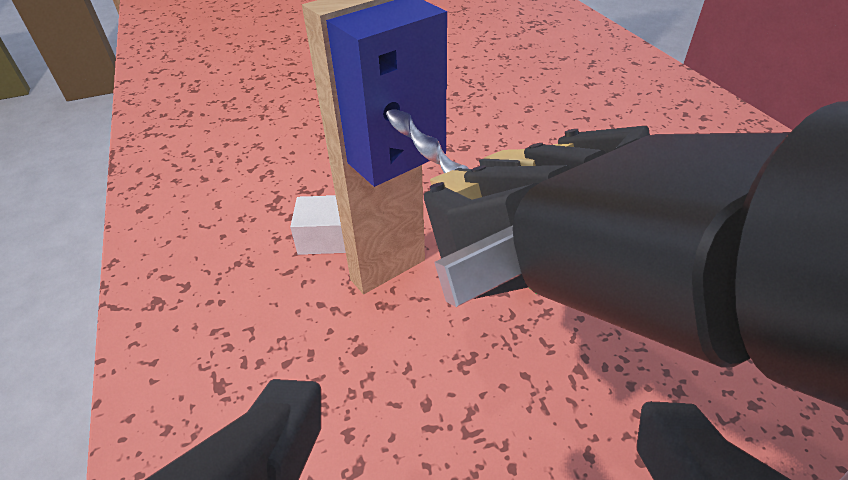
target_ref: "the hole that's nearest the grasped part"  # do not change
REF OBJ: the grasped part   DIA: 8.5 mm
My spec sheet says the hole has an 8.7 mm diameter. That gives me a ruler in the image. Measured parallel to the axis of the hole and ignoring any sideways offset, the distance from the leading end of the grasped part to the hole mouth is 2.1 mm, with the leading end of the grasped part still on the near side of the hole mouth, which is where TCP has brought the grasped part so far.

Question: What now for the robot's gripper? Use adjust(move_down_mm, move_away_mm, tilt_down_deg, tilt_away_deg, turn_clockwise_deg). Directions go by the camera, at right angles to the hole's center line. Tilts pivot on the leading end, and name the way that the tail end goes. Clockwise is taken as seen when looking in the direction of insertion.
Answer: adjust(0.0, 0.0, -5, 2, 0)
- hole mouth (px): x=391, y=111
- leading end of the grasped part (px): x=394, y=113
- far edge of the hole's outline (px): x=397, y=115
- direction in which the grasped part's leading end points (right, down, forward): [-0.53, -0.61, 0.60]
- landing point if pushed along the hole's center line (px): x=391, y=111
